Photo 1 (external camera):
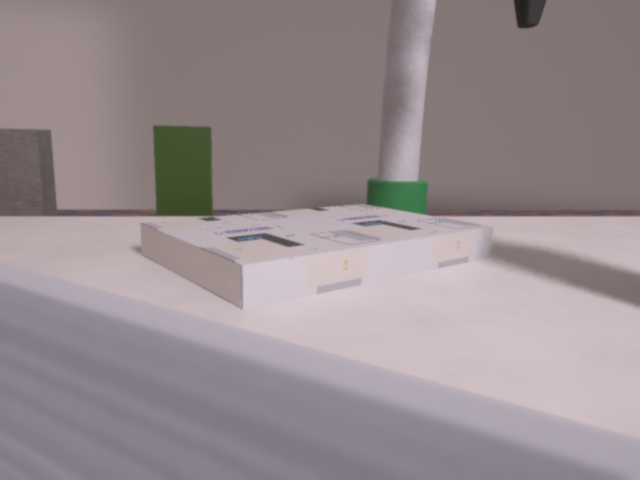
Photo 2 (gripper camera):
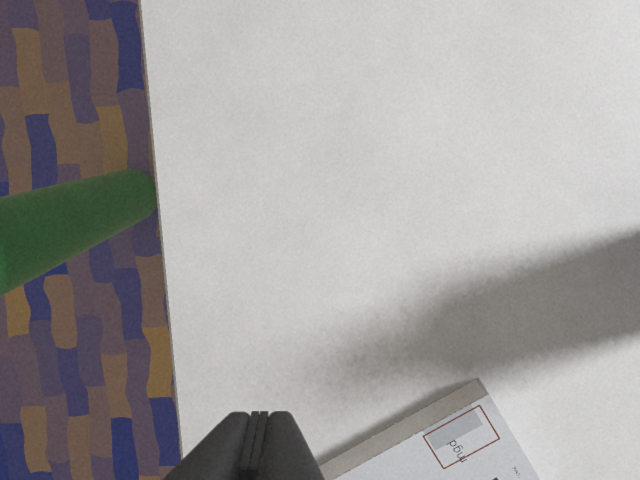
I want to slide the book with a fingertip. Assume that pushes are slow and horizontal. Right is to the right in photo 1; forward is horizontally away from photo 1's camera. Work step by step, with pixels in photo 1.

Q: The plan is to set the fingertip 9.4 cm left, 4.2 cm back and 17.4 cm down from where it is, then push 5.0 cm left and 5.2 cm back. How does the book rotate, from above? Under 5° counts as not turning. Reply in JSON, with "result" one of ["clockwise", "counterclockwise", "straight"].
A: Center of mass: [320, 240]
Path: [418, 226] to [366, 236]
Looking along the push, its line passes 0.1 cm right of the center of mass.
That leaves almost no lever to turn it.
Answer: {"result": "straight"}
